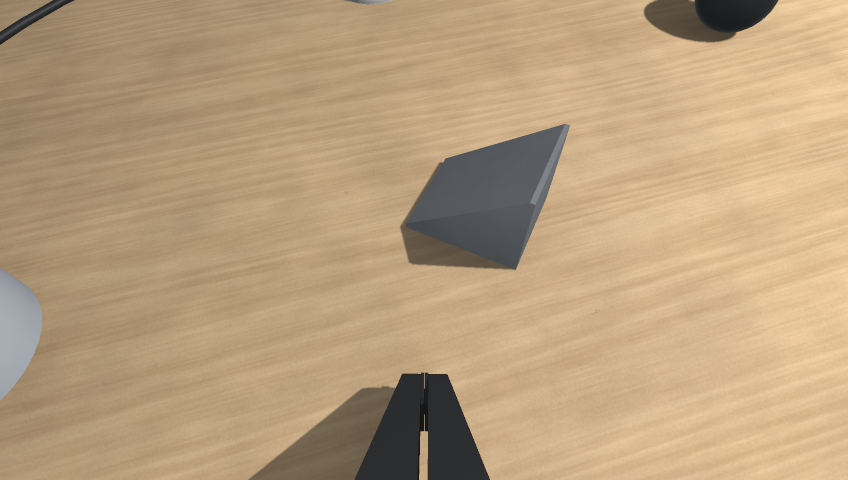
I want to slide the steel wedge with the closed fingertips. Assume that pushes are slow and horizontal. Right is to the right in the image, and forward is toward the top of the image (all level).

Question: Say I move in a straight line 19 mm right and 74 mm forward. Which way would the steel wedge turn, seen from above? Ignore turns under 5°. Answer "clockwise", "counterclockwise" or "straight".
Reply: clockwise

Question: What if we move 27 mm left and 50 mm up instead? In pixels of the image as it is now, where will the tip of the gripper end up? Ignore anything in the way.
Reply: (315, 327)

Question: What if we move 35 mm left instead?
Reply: (321, 385)

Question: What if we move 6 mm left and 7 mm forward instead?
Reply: (406, 363)
